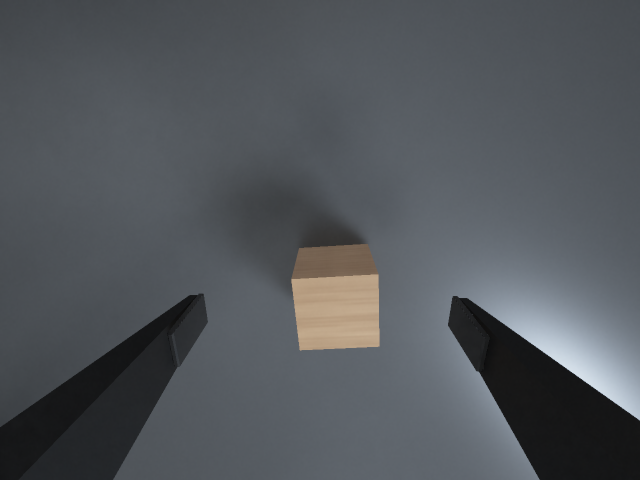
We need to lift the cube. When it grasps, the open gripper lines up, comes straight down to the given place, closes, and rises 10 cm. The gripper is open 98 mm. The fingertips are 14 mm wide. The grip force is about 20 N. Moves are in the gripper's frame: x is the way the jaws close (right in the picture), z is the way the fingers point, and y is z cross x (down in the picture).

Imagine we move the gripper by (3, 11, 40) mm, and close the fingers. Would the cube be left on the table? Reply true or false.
false

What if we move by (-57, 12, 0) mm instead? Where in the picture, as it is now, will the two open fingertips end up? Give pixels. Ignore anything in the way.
(77, 330) and (307, 333)

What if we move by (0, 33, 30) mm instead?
(235, 330) and (419, 332)
